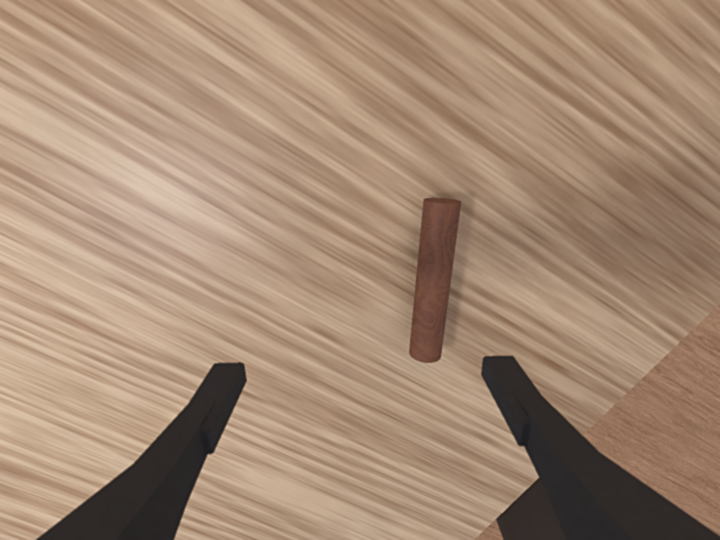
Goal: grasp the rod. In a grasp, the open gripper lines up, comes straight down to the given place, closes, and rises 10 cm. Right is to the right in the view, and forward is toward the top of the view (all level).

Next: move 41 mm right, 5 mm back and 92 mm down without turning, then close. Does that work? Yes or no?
Yes

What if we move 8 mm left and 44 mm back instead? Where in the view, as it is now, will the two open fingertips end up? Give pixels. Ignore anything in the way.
(236, 472) and (445, 467)

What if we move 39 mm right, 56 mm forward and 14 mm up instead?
(368, 207) and (689, 199)
